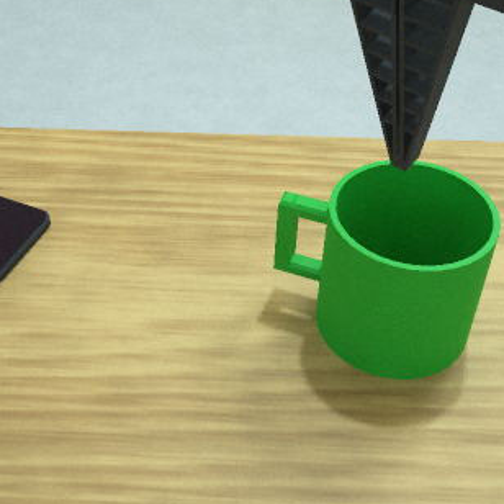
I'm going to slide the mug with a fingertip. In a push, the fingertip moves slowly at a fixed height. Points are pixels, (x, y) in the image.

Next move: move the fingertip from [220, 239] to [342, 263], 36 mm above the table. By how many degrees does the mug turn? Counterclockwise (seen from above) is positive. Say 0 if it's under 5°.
0

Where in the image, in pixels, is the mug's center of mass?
[389, 274]

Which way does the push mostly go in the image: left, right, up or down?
right
